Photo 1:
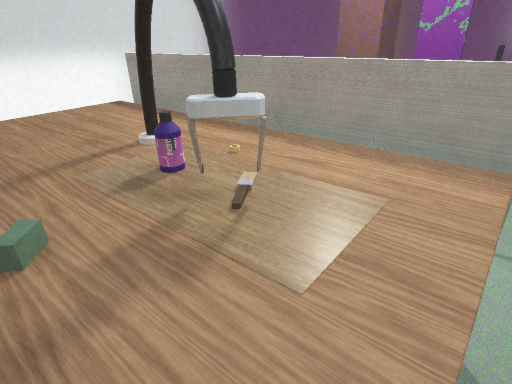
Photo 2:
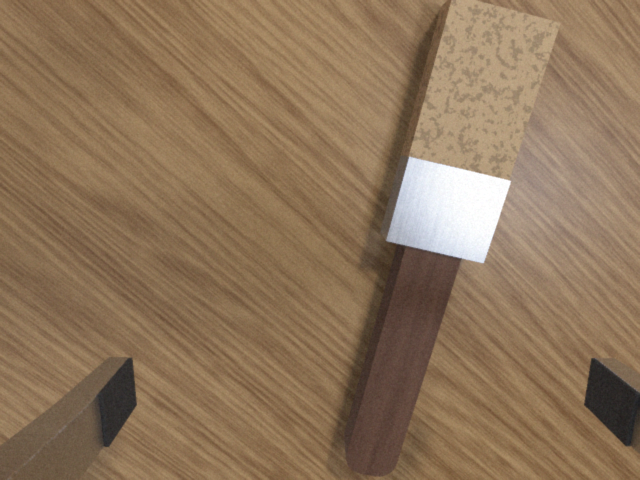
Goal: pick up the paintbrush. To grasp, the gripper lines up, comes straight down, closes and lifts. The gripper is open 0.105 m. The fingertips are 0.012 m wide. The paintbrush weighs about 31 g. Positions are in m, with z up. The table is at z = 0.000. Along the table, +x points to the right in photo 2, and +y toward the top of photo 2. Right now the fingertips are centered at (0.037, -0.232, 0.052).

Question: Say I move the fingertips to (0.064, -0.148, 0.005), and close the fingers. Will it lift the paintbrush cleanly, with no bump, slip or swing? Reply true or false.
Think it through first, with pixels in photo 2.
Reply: Open fingertips: (265, 34) and (620, 38)
Their height above the table: 0.005 m
Way in: clear.
The fingers overlap it by 0.007 m from their tips.
Width at the pads: 0.031 m
Once gripped, the pads press on it head-on.
Weight: about 31 g
Center of mass: (431, 241), 0.064 m horizontally from the middle of where it's gripped
The pads can hold that.
Answer: true
